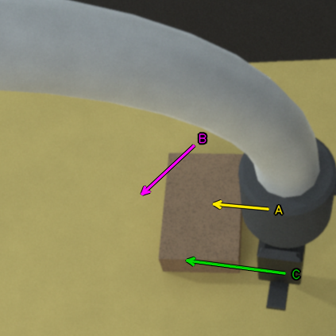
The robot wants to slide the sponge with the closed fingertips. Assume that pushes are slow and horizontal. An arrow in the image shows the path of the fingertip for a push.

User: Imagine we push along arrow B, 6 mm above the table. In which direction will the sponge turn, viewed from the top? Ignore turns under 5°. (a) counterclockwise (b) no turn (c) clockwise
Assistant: a
